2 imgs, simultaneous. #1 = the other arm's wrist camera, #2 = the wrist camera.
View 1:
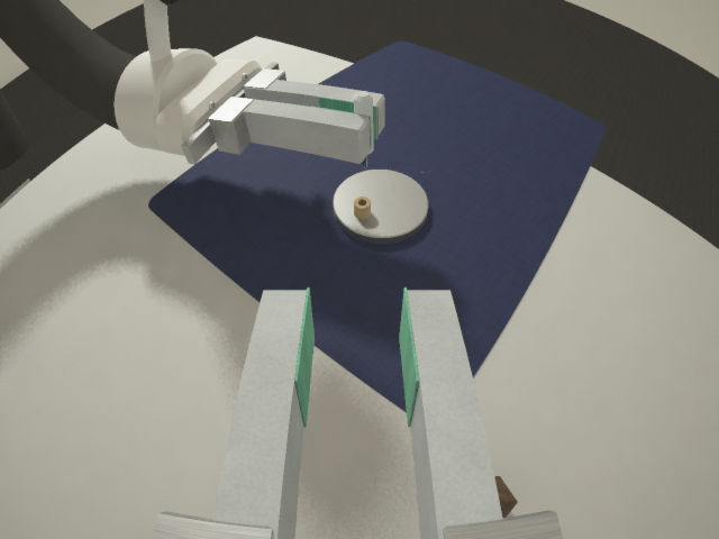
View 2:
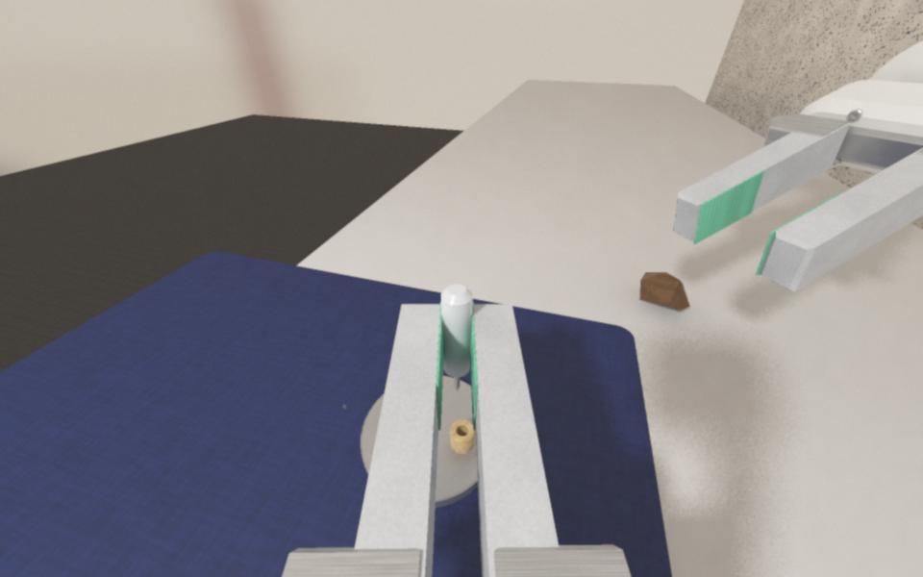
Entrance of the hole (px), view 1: (362, 202)
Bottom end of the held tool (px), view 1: (365, 169)
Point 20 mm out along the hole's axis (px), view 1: (362, 178)
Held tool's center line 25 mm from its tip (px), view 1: (364, 134)
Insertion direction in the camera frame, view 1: [0.01, 0.56, 0.83]
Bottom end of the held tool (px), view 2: (456, 391)
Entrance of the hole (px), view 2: (462, 429)
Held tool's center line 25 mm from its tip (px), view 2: (456, 347)
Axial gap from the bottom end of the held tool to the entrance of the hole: 25.4 mm
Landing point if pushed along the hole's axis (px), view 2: (456, 427)
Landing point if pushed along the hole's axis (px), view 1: (365, 200)
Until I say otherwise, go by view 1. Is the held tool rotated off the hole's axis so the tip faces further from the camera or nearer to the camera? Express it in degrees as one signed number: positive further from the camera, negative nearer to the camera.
-0.6
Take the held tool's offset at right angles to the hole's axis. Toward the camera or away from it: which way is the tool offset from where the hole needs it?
Away
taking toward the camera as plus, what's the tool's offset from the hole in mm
-1.9 mm
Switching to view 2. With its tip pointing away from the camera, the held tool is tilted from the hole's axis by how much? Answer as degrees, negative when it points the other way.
+1.4
